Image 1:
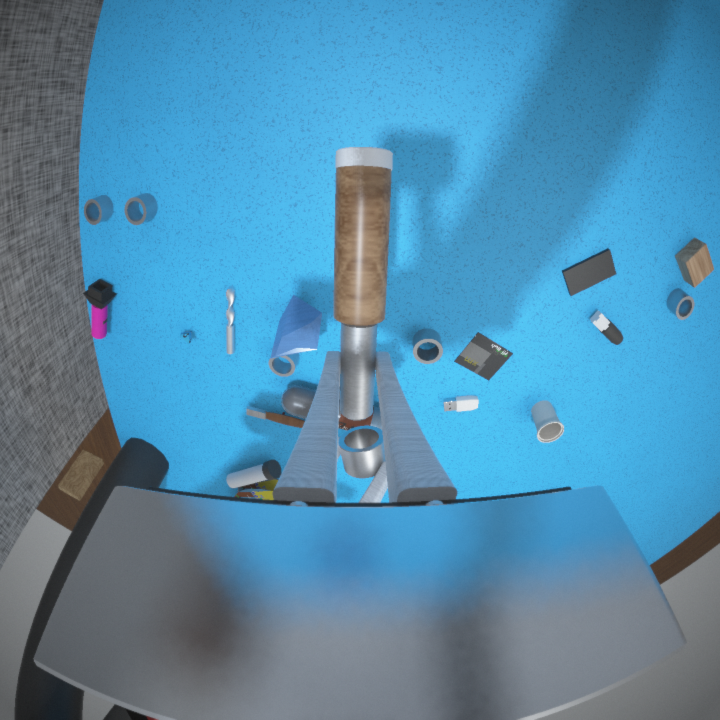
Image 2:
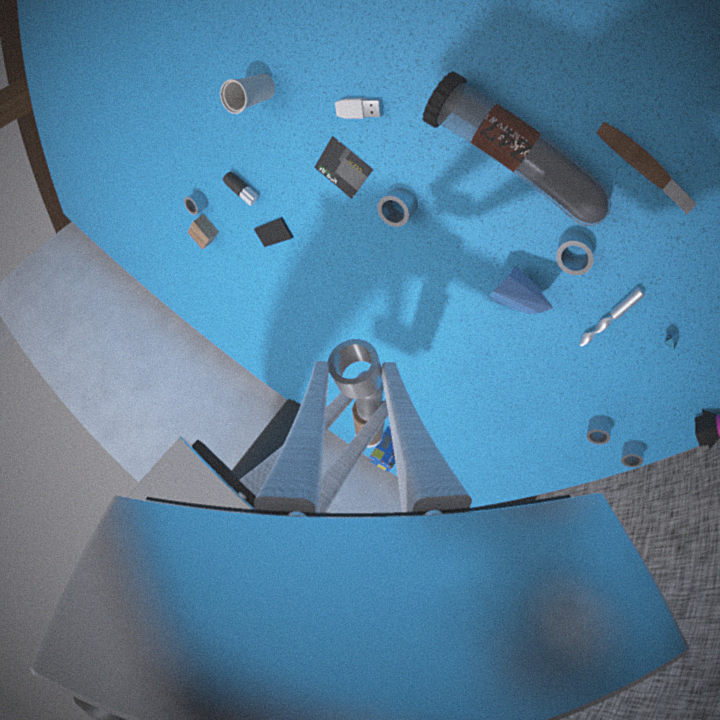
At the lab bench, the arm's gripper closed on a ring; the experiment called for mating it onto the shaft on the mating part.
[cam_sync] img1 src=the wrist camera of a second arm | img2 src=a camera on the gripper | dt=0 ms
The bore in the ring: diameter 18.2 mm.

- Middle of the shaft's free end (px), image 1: (356, 413)
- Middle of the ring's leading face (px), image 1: (361, 438)
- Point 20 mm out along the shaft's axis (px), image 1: (355, 445)
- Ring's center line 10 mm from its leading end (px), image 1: (364, 453)
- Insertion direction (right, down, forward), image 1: [0.03, -0.92, -0.40]
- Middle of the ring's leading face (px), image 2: (359, 377)
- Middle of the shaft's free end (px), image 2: (369, 382)
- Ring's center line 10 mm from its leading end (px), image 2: (355, 368)
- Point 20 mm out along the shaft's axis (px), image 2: (368, 368)
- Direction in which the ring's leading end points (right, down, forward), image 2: [0.20, 0.49, 0.85]
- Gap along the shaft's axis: 0.0123 m
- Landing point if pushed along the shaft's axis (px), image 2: (360, 385)
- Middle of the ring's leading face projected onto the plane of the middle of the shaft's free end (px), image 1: (362, 418)
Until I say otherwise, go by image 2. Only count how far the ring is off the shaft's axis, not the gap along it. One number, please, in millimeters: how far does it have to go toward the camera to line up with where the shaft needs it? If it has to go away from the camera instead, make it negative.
-1.5 mm
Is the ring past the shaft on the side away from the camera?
No
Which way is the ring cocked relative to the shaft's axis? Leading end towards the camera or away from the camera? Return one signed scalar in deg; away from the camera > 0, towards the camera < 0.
-5
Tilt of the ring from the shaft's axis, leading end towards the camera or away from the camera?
Towards
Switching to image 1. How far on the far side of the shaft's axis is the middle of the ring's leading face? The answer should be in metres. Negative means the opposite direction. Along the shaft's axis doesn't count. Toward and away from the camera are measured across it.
-0.0041
